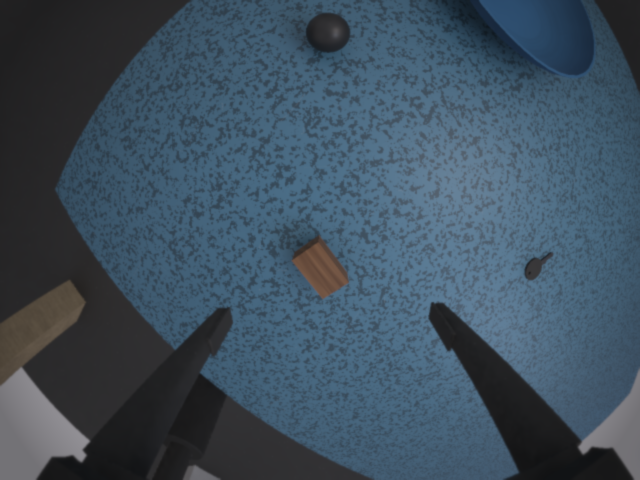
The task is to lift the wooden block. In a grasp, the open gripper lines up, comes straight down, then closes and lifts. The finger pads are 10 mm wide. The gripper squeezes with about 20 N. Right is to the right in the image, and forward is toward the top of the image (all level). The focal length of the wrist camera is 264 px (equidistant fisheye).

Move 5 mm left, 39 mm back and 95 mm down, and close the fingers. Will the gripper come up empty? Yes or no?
Yes

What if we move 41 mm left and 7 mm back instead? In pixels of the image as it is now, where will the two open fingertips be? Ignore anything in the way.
(172, 318) and (353, 324)

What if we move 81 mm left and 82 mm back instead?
(157, 389) and (286, 408)

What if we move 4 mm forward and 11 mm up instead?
(224, 319) and (437, 314)

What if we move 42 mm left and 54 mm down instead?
(203, 273) and (345, 272)

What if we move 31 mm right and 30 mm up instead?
(278, 355) and (503, 336)

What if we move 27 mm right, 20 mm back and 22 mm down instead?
(288, 325) and (449, 317)

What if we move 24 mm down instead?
(243, 294) and (416, 290)

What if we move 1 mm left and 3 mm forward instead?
(229, 310) and (428, 305)
